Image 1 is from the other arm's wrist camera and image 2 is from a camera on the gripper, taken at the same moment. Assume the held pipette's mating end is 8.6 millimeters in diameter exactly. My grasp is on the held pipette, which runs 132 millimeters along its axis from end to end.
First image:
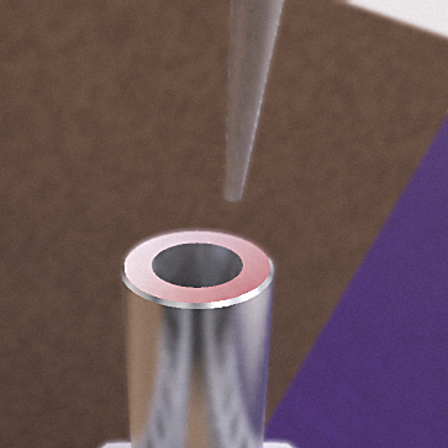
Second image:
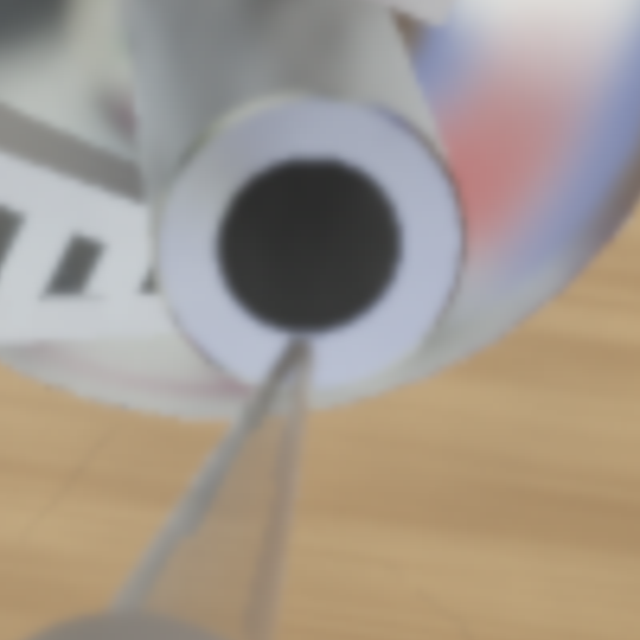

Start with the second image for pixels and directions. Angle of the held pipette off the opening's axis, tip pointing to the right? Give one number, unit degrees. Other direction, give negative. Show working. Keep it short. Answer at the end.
Tip at (299, 355)
30 mm back along its center line: (217, 563)
If it were straight, that would be at (345, 568)
The difference has a component of 123.0 px to the left
At about 24.27 px/mm, that's 123.0 / 24.27 = 5.1 mm
Its rear end leans asin(5.1 / 30) = 10° that way, so its tip points to the right
Answer: 10
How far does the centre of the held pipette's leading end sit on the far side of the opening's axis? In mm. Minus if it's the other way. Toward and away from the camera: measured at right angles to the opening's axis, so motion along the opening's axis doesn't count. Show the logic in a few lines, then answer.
The second image: tip at (299, 355), opening at (309, 246)
The first image: tip at (232, 196), opening at (197, 264)
Let g be the gap along the axis, d the offset away from the second image's camera, and s the offset to the right in the second image
s ≈ -1.6 mm
In the second image it looks 5.0 mm out along the axis: 0.28 g + 0.96 d + 0.01 s = 5.0
In the first image it looks 6.6 mm out along the axis: 0.87 g + 0.31 d + 0.38 s = 6.6
Solving: g = 7.2 mm, d = 3.1 mm
Answer: 3.1
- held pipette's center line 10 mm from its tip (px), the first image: (244, 103)
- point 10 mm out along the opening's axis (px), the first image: (197, 172)
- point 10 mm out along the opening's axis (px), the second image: (322, 303)
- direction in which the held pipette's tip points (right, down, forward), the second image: [0.25, -0.36, 0.90]
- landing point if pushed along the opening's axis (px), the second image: (290, 312)
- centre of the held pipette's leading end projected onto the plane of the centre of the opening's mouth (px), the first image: (230, 260)
